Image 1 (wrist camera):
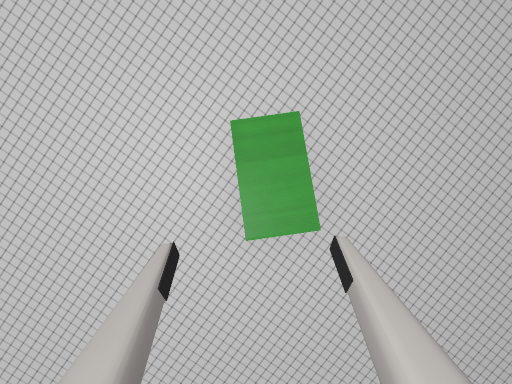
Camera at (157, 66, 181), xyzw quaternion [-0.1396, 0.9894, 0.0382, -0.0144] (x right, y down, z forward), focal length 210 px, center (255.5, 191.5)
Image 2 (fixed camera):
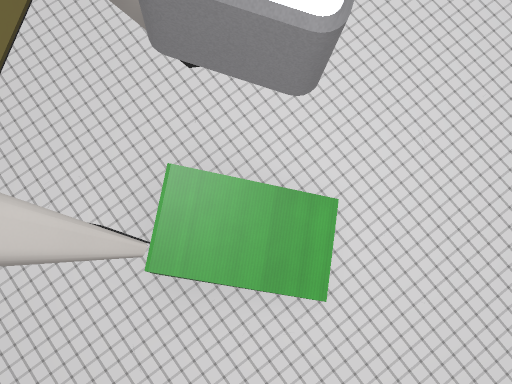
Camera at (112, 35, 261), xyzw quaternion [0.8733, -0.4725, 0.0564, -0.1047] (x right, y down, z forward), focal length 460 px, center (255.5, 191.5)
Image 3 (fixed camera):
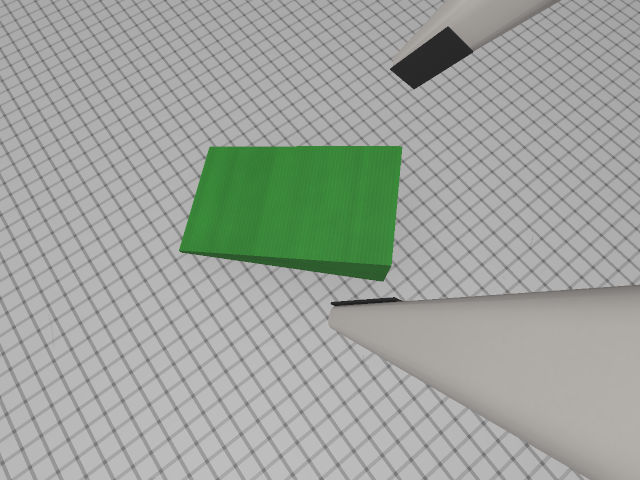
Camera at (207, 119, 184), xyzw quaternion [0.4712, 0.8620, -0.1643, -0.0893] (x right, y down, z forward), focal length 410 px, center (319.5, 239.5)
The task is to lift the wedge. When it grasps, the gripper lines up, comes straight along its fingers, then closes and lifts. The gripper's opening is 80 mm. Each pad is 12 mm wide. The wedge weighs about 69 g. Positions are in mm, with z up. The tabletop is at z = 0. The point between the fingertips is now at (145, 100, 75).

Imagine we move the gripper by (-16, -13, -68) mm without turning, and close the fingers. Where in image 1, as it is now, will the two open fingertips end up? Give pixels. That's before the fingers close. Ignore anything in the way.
(228, 211) and (323, 207)

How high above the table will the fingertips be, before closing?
7 mm

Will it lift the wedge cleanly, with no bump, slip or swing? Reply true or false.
true

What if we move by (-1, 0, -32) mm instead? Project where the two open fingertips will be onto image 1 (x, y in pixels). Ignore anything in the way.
(195, 232) and (314, 227)

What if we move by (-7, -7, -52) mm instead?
(213, 218) and (317, 214)

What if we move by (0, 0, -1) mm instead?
(177, 248) and (331, 241)

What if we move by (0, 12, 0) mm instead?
(171, 270) and (324, 264)
